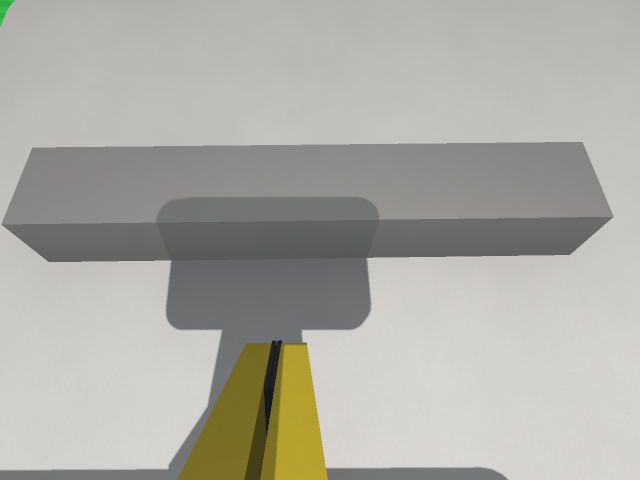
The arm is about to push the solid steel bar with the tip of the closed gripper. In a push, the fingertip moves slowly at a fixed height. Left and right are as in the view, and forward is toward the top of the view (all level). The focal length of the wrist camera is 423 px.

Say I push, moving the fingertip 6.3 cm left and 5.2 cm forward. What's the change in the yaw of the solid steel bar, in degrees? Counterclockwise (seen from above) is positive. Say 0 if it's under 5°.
-10
